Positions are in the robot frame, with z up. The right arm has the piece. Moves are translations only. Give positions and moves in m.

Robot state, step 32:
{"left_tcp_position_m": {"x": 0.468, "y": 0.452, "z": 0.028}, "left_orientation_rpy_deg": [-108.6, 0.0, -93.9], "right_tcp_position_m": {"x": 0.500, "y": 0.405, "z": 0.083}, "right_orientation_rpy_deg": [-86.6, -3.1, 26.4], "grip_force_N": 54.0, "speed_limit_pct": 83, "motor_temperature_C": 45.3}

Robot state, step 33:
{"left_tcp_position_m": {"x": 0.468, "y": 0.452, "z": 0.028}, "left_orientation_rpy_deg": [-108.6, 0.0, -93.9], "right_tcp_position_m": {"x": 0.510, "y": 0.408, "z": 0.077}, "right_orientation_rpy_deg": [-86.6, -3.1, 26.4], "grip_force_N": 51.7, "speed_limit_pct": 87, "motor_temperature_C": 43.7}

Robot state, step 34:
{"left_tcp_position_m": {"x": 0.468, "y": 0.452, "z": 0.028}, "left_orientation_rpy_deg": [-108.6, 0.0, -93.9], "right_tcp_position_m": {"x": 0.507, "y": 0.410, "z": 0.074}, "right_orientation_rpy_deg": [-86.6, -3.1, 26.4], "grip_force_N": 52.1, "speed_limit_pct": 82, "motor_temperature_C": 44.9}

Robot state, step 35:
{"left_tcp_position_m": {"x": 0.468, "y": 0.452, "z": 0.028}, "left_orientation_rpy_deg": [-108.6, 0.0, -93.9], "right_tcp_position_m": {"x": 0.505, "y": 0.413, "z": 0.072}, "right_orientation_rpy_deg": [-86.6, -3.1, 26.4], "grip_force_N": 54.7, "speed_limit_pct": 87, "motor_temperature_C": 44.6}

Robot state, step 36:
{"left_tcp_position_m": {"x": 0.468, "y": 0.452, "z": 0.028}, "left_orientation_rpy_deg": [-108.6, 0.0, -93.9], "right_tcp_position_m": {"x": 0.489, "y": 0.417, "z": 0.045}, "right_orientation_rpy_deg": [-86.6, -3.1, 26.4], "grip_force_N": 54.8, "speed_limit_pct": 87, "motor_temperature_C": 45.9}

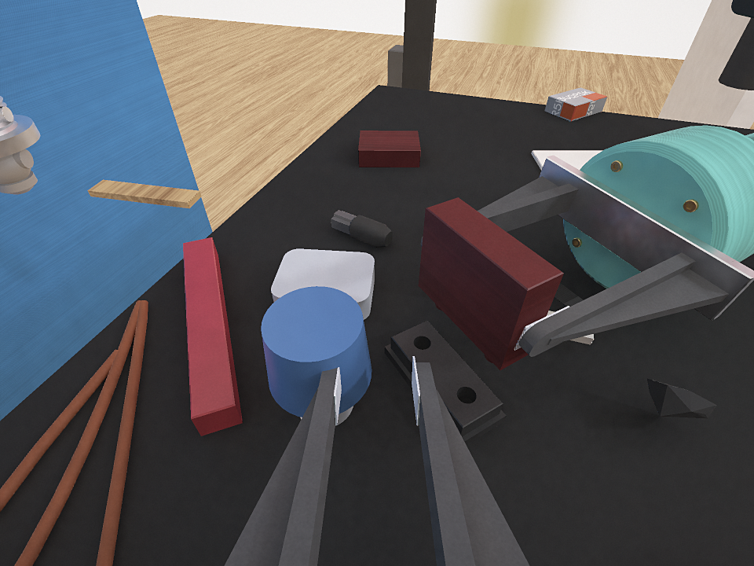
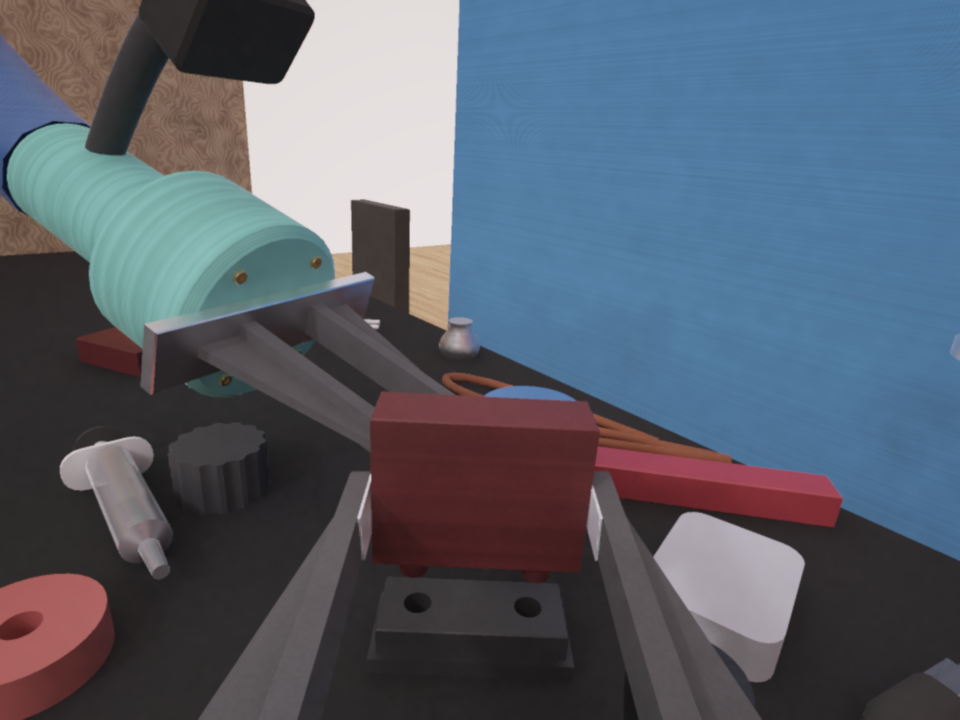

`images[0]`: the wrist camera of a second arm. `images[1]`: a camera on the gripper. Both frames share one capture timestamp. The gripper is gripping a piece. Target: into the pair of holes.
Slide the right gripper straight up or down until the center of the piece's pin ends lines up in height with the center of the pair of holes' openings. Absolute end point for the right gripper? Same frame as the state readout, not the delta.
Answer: {"x": 0.489, "y": 0.417, "z": 0.026}
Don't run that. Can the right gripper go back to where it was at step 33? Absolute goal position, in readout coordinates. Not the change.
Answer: {"x": 0.510, "y": 0.408, "z": 0.077}
